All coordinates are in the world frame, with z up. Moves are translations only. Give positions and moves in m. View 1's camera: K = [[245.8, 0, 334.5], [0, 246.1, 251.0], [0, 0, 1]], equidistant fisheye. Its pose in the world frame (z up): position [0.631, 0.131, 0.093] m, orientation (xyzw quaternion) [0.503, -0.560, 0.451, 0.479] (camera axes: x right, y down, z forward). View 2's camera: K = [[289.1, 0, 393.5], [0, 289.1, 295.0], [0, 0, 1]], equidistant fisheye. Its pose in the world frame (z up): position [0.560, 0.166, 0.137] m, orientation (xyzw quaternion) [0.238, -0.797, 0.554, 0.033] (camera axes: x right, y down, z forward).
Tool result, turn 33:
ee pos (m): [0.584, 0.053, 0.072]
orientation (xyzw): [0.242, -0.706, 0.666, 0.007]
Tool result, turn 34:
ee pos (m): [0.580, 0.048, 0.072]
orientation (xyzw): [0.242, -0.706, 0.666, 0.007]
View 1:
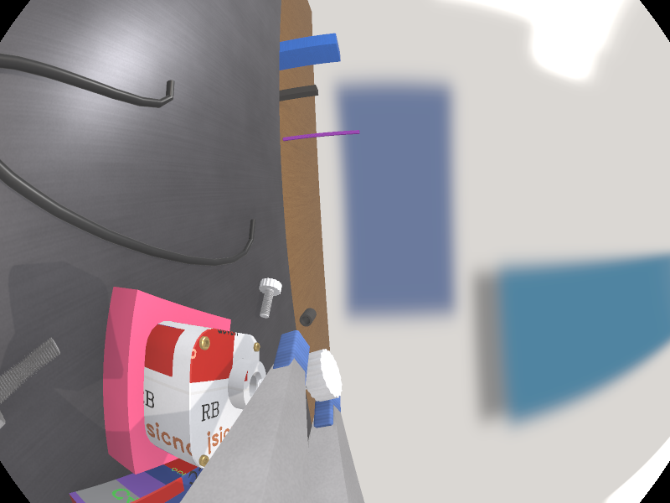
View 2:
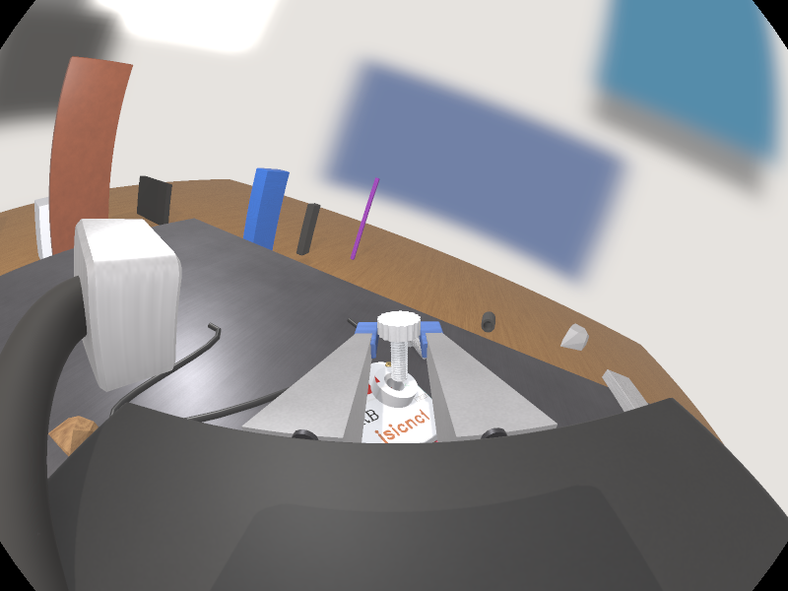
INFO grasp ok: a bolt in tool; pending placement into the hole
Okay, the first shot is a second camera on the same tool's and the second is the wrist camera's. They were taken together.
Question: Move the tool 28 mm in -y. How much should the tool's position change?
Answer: [0.000, -0.028, 0.000]
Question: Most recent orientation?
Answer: [0.242, -0.706, 0.666, 0.007]
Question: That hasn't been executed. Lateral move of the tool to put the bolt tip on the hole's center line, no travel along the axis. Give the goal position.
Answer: [0.580, 0.048, 0.072]
